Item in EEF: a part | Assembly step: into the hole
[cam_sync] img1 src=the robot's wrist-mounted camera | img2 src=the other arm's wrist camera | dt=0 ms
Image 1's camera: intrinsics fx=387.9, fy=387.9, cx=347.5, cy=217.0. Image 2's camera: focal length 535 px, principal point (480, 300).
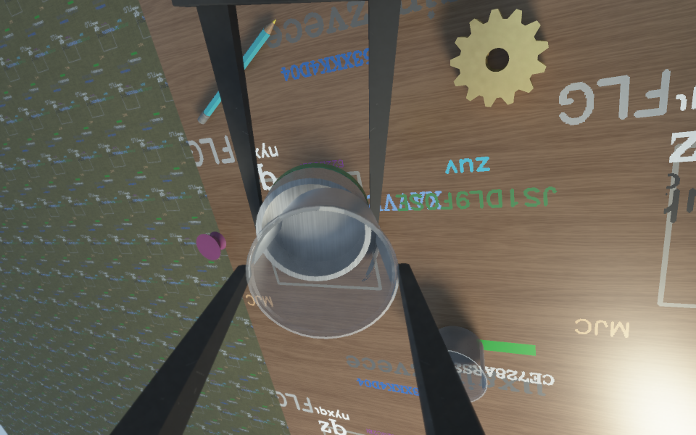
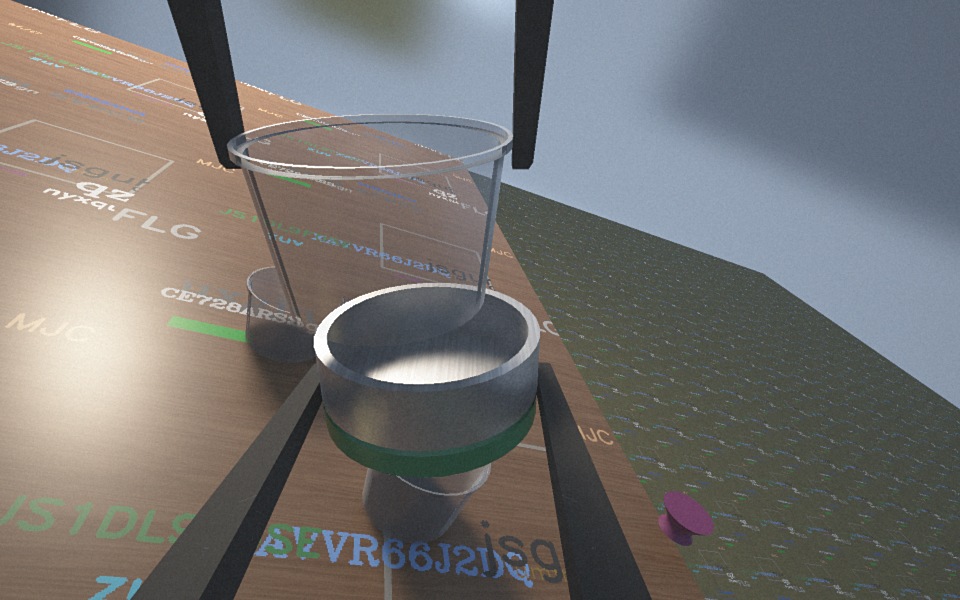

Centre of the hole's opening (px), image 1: (313, 232)
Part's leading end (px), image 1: (328, 234)
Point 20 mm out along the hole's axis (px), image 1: (309, 252)
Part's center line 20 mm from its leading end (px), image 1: (325, 254)
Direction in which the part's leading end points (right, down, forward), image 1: [0.02, -0.39, 0.92]
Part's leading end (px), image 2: (389, 295)
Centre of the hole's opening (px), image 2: (428, 327)
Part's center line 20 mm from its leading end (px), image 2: (383, 219)
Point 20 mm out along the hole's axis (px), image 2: (425, 258)
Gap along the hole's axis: 12 mm
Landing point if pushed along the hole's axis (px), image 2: (393, 336)
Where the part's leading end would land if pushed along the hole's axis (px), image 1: (330, 223)
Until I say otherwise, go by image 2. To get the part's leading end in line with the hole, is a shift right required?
Yes
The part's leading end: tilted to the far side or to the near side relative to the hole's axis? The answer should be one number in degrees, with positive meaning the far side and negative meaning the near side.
2
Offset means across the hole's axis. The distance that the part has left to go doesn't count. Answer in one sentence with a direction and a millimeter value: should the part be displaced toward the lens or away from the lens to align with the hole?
It should be displaced 4 mm away from the lens.
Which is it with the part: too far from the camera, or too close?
Too close to the camera, 4 mm.
